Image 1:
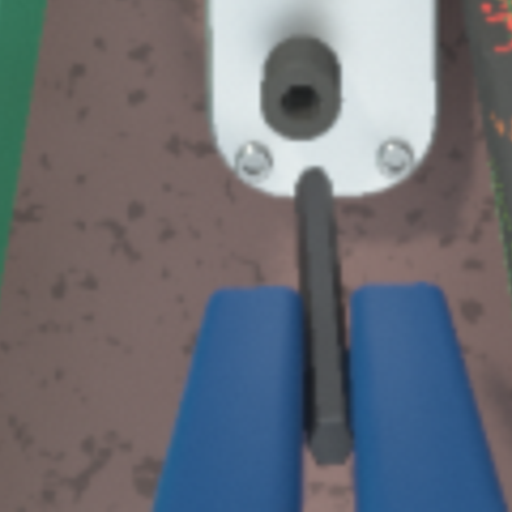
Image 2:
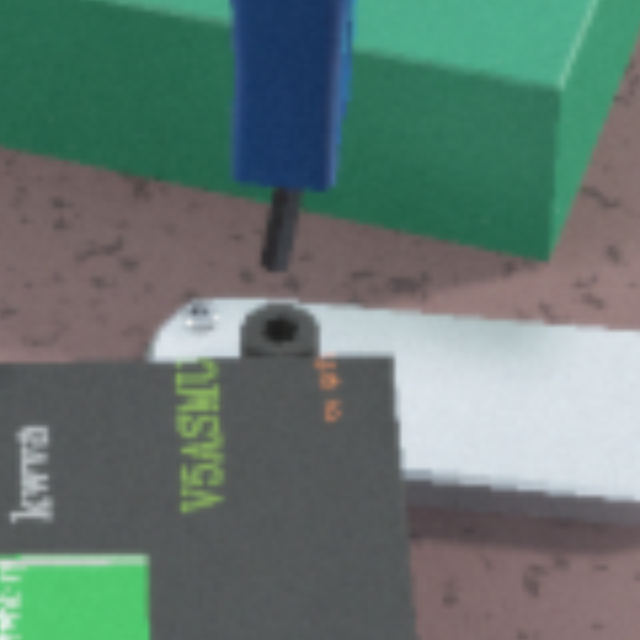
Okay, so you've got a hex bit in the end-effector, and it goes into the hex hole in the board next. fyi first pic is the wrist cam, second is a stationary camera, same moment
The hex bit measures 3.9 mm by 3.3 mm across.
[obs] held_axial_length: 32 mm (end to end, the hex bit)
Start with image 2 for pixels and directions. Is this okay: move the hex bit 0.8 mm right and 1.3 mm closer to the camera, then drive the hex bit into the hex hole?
Not yet. That move goes the wrong way. Tilt the hex bit's back end 7 degrees left and 3 degrees farther from the camera, pivoting on its tip. Move the hex bit 0.8 mm right and 1.3 mm farther from the camera. Then guide it straight in.
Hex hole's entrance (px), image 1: (301, 104)
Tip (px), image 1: (313, 183)
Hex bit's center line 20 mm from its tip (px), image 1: (322, 321)
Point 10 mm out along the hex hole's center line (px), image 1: (299, 164)
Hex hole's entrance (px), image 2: (280, 328)
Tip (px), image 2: (274, 263)
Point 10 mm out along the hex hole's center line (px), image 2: (281, 267)
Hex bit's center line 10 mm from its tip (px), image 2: (285, 204)
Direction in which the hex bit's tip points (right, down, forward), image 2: [-0.04, 0.66, 0.75]
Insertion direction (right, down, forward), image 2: [0.07, 0.71, 0.70]
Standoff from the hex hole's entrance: 11.8 mm
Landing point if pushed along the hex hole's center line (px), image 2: (273, 336)
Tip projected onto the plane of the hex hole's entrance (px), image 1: (313, 109)
